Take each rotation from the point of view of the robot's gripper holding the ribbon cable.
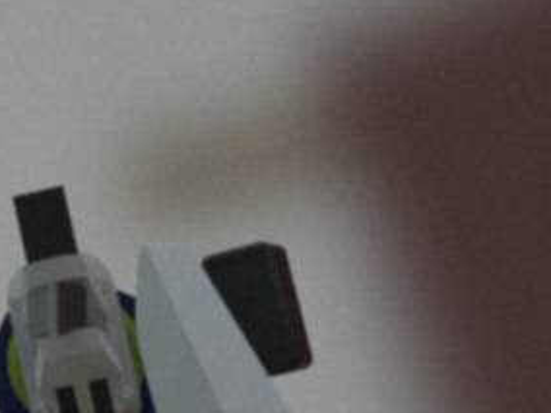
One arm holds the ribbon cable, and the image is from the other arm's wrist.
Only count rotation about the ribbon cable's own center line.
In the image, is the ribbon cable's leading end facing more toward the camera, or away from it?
toward
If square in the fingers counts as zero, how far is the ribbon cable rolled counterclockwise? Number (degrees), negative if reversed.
13
